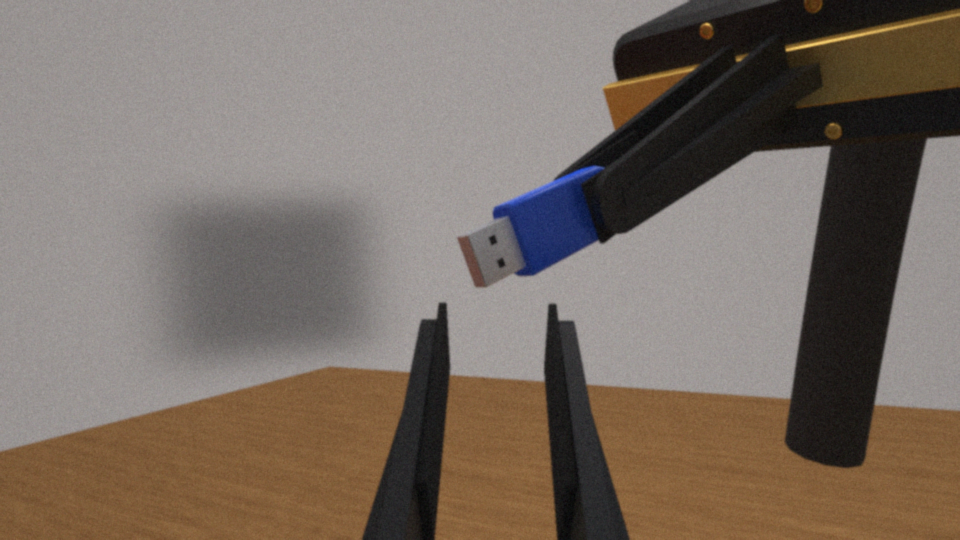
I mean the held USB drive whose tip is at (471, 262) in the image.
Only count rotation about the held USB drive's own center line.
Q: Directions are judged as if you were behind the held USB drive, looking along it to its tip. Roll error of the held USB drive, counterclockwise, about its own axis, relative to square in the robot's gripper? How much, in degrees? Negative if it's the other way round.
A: -8
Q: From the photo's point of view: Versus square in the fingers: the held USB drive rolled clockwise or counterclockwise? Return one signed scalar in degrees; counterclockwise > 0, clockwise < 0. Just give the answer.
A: 8
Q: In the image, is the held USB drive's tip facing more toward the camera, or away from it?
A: Toward
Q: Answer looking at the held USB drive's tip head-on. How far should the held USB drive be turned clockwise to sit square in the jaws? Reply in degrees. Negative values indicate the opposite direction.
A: 8
